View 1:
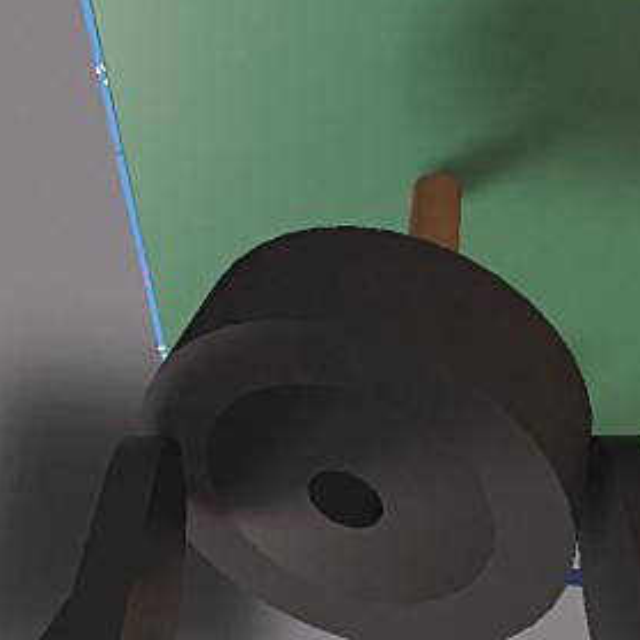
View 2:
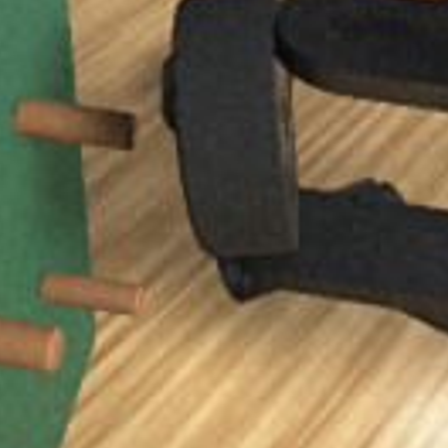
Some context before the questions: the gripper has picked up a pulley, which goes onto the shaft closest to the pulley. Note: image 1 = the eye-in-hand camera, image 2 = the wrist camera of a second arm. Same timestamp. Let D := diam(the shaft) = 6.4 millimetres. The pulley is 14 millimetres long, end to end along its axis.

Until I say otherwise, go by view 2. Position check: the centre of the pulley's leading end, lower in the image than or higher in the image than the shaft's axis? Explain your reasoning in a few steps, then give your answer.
Leading end at (196, 127), shaft at (135, 132)
Gap along the axis ≈ 10.2 mm
Pushed straight on, it lands at (134, 117)
Its miss has a component of 14.6 px toward the top of the picture
Scale that way ≈ 6.18 px/mm
Offset = 14.6 / 6.18 = 2.4 mm
=> higher

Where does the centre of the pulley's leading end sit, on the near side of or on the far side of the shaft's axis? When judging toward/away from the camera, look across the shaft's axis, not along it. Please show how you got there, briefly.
View 2: leading end at (196, 127), shaft at (135, 132)
View 1: leading end at (388, 388), shaft at (427, 312)
Let g be the gap along the axis, d the offset away from view 2's camera, and s the offset downward in view 2
s ≈ -2.4 mm
In view 2 it looks 9.5 mm out along the axis: 0.98 g + 0.19 d = 9.5
In view 1 it looks -3.5 mm across the axis (right is positive): 0.65 d + 0.76 s = -3.5
Solving: g = 10.2 mm, d = -2.6 mm
=> near side

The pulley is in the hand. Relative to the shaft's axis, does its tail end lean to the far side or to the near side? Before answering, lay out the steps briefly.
If it were straight, the pulley would be seen about 82° from end-on
It's seen about 81° from end-on
Its tail end leans 82 - 81 = 1° to the near side, so its leading end points to the far side
=> near side

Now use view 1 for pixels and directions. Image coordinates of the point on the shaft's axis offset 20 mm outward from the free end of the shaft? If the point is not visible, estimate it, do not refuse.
(416, 475)

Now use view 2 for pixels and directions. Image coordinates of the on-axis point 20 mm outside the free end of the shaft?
(255, 150)

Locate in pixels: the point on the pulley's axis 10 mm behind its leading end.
(258, 120)

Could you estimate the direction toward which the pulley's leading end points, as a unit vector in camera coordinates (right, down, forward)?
[-0.98, 0.08, 0.17]

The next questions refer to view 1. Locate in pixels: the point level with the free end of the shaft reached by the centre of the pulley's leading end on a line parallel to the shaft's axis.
(396, 312)

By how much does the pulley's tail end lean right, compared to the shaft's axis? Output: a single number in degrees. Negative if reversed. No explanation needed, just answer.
-11

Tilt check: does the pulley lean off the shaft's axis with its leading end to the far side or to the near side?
far side
